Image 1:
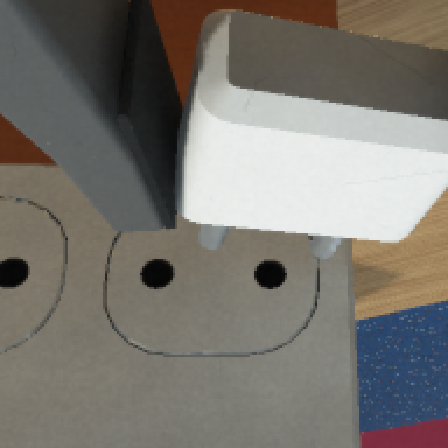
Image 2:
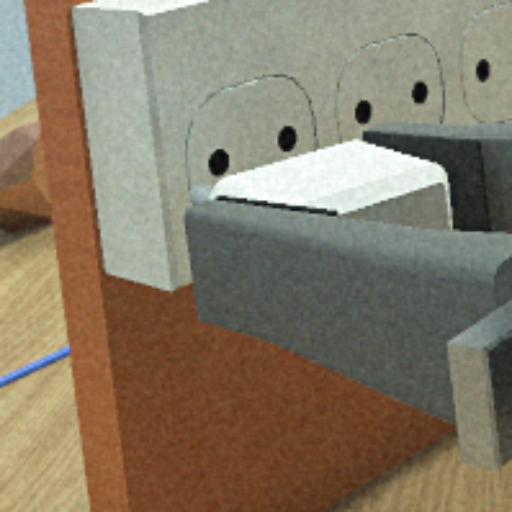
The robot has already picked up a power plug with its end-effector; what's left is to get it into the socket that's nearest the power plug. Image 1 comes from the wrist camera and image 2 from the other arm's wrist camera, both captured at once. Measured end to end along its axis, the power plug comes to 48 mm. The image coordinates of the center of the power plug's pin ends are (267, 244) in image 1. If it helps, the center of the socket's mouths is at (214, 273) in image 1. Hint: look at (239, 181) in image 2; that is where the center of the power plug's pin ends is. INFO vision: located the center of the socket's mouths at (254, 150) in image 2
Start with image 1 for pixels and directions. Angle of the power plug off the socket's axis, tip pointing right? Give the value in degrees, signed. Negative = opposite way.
-11.7

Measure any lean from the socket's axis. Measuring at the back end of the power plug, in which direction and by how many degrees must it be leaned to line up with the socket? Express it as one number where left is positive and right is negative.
+11.7°

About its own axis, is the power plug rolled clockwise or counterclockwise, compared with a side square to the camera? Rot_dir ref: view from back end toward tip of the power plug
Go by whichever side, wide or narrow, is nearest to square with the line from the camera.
Counterclockwise

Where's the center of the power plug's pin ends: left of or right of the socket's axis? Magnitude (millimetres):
9.1 mm right

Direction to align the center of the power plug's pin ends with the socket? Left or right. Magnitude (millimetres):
9.1 mm left

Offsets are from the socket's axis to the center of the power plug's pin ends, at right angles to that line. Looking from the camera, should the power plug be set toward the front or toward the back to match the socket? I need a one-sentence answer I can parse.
It should be set toward the front.

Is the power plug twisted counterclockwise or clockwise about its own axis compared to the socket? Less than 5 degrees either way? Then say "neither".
neither

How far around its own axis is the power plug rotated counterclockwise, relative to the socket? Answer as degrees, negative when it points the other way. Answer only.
0.7
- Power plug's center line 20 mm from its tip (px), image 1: (296, 185)
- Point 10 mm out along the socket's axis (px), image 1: (211, 248)
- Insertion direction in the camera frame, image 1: [-0.15, 0.49, 0.86]
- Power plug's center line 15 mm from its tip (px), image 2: (279, 196)
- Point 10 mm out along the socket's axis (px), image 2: (287, 155)
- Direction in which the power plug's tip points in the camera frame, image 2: [-0.54, -0.03, 0.84]
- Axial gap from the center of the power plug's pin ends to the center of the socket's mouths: 4.9 mm
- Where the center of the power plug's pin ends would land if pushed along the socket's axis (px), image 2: (223, 178)
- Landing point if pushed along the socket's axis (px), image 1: (267, 256)

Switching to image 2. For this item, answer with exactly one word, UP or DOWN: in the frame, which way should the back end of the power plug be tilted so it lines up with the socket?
UP

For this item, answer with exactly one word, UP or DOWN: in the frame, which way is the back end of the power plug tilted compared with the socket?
DOWN
